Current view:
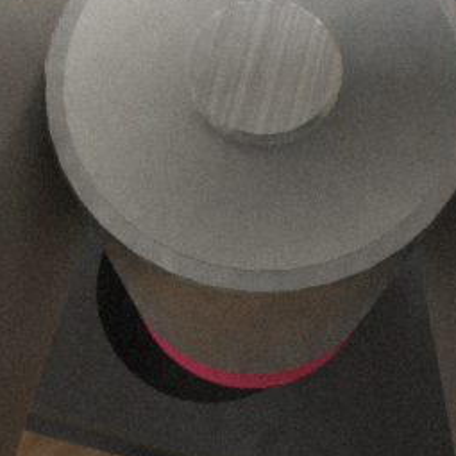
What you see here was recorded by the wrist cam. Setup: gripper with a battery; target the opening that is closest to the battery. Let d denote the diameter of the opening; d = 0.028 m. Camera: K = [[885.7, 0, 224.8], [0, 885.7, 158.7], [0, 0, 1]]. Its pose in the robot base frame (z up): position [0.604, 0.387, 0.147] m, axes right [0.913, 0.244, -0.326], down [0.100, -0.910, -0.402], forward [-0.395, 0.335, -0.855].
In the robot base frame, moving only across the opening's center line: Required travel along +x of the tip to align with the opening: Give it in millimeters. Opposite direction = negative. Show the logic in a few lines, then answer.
Move right ≈ -4.6 mm, along [0.92, 0.24, -0.31]
Move down in the image ≈ -0.2 mm, along [0.23, -0.97, -0.08]
x: -4.6 × 0.92 + -0.2 × 0.23 = -4.3 mm
=> -4.3

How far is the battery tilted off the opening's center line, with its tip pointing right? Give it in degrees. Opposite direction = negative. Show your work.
Tip at (250, 269)
50 mm back along its center line: (262, 75)
If it were straight, that would be at (261, 71)
The difference has a component of 1.4 px right
At about 17.05 px/mm, that's 1.4 / 17.05 = 0.1 mm
Its back end leans asin(0.1 / 50) = 0° that way
=> 0

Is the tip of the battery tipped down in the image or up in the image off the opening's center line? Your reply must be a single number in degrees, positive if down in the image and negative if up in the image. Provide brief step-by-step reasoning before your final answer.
Tip at (250, 269)
50 mm back along its center line: (262, 75)
If it were straight, that would be at (261, 71)
The difference has a component of 3.5 px down in the image
At about 15.4 px/mm, that's 3.5 / 15.4 = 0.2 mm
Its back end leans asin(0.2 / 50) = 0° that way
=> 0

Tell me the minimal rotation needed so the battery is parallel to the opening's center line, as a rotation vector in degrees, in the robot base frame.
[0, 0, 0]

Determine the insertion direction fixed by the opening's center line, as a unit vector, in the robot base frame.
[-0.32, 0.00, -0.95]

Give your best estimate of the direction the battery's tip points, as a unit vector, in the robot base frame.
[-0.33, 0.00, -0.95]

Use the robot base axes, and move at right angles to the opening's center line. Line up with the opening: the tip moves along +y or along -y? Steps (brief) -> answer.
Move right ≈ -4.6 mm, along [0.92, 0.24, -0.31]
Move down in the image ≈ -0.2 mm, along [0.23, -0.97, -0.08]
y: -4.6 × 0.24 + -0.2 × -0.97 = -0.9 mm
=> -y
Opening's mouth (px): (211, 284)
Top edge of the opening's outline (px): (211, 175)
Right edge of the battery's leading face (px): (366, 268)
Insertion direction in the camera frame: [0.01, 0.35, 0.94]
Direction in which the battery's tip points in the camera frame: [0.01, 0.34, 0.94]
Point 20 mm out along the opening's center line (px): (205, 241)

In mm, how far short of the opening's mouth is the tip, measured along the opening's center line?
Can't tell exactly when looking along the axis: roughly 2 to 14 mm. A look from the side would settle it.
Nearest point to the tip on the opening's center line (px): (208, 267)
